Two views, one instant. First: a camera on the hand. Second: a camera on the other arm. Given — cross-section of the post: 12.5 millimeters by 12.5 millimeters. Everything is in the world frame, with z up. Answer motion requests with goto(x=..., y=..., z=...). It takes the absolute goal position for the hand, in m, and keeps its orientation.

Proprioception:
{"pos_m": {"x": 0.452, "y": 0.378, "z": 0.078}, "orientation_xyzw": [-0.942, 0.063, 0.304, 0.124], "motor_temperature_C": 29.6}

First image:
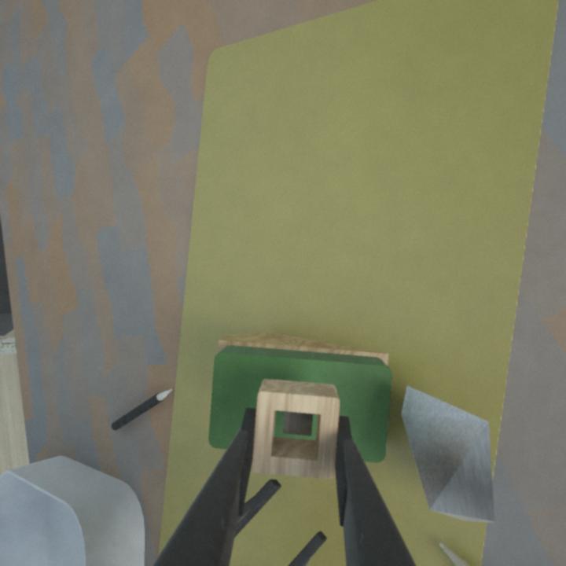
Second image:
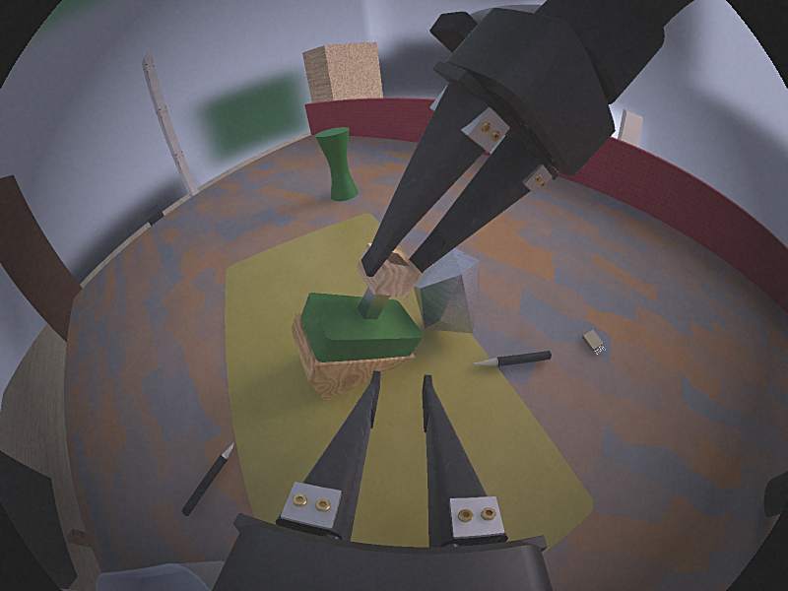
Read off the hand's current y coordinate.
0.378 m
